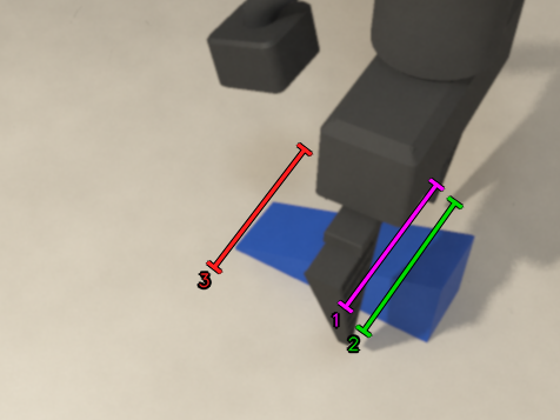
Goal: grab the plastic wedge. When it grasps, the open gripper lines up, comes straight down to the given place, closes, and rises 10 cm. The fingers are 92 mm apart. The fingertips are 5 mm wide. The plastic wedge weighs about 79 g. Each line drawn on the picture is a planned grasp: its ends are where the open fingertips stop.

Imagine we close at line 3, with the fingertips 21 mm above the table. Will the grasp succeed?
No.
